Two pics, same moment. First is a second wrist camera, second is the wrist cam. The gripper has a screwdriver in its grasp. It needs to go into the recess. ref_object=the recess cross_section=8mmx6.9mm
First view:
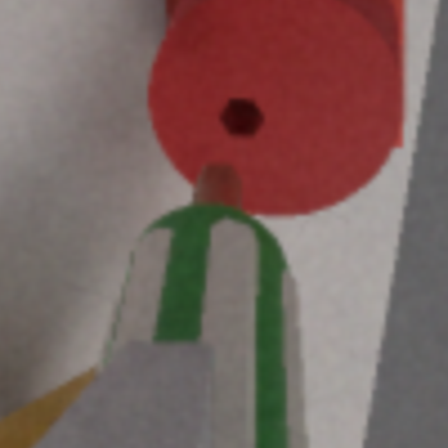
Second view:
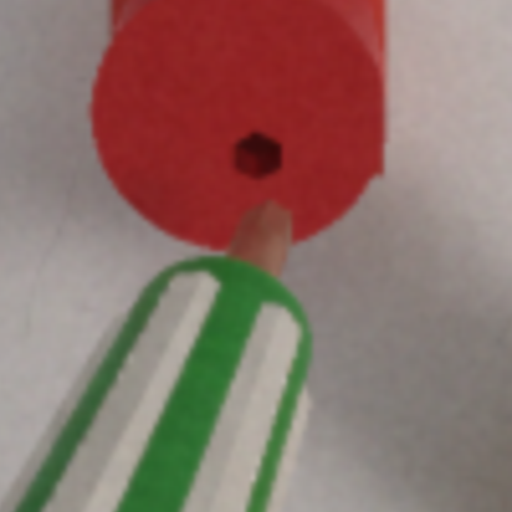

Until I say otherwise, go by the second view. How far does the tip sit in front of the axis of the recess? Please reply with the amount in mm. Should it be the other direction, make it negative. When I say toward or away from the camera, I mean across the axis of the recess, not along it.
-2
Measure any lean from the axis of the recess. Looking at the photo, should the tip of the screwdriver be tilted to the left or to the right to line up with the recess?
To the left.
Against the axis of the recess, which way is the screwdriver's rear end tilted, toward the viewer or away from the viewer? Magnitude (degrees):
Toward, 3.8°
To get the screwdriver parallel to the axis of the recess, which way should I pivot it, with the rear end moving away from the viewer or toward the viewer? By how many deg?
Away, 3.8°
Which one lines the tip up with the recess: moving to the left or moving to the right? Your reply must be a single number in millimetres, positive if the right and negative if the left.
-3
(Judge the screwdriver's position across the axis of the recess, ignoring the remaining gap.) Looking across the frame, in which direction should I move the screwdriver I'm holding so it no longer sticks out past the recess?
To the left.
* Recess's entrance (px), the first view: x=241, y=118
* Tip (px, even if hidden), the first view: x=218, y=181
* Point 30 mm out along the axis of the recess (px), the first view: x=222, y=204
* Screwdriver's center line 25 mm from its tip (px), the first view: x=212, y=245
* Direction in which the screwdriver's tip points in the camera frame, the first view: [-0.07, -0.17, 0.98]
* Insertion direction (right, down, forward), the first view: [0.01, -0.29, 0.96]
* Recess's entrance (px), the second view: x=256, y=156
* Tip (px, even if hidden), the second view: x=269, y=224
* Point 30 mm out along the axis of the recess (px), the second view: x=247, y=251
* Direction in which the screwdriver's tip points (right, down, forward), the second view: [0.13, -0.21, 0.97]
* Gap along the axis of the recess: 18 mm
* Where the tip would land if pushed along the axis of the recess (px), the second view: x=273, y=169
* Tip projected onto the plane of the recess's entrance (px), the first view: x=230, y=131
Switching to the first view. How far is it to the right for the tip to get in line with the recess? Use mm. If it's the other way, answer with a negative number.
1
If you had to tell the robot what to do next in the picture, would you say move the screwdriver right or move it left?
I'd say move it right.
